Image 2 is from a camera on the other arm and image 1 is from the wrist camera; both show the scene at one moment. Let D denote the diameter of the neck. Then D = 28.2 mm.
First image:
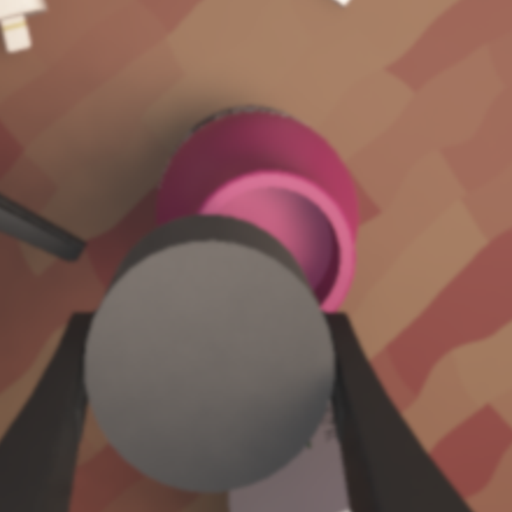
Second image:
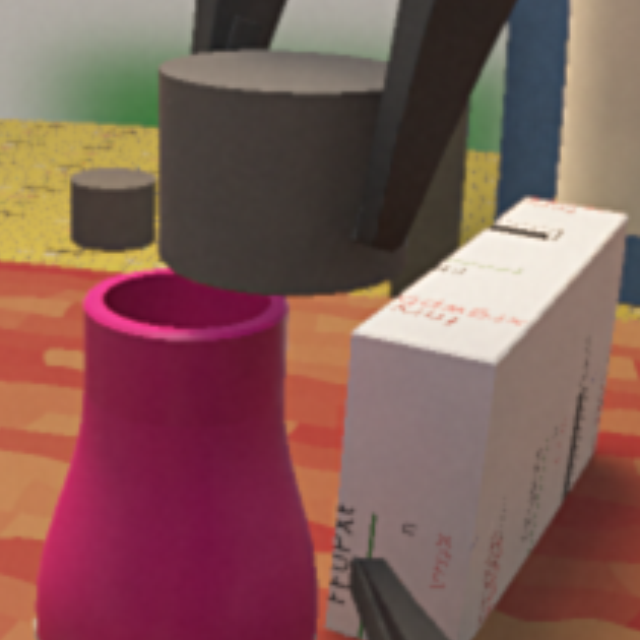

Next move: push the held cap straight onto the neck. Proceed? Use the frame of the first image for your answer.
Not yet. Shift the held cap 10.1 mm to the right and 8.2 mm toward the top of the picture. Then guide it straight on.
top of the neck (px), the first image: (270, 257)
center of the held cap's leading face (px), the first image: (209, 318)
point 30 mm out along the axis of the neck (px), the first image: (284, 299)
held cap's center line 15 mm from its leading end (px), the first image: (209, 345)
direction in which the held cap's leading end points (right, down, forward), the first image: [0.00, 0.02, 1.00]
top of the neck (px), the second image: (186, 298)
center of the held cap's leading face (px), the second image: (282, 255)
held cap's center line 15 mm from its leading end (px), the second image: (286, 144)
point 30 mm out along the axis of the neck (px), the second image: (190, 80)
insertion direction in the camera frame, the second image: [0.01, 0.96, 0.29]
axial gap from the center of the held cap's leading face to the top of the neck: 7.5 mm
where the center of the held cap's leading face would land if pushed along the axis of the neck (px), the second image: (279, 309)
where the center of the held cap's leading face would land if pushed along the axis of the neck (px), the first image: (209, 307)

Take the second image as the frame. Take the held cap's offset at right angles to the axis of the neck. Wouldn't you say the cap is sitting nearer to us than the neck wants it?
Yes

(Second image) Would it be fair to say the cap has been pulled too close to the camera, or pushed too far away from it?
pulled
